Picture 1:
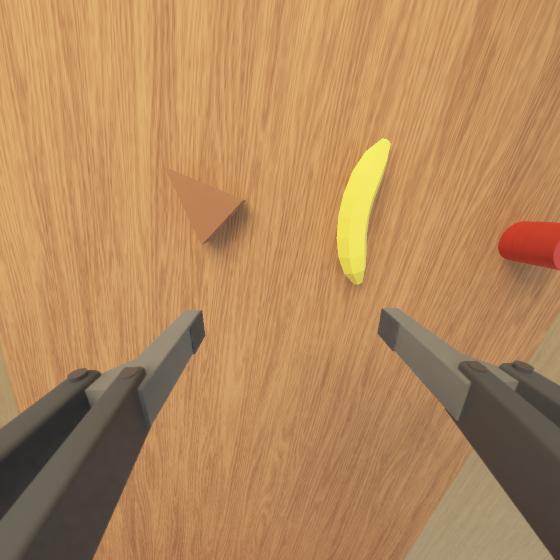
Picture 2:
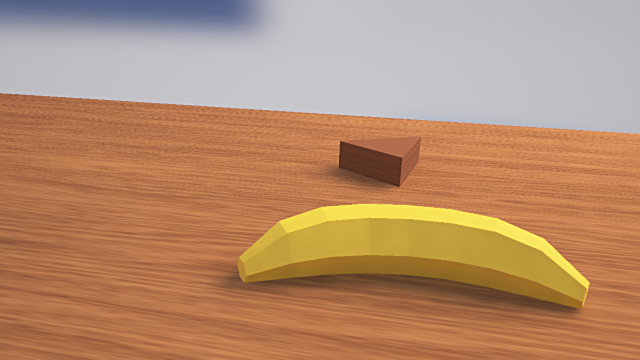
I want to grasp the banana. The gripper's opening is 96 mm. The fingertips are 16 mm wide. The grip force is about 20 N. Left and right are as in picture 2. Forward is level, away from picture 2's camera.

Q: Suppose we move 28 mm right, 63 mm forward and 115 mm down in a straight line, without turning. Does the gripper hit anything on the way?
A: No
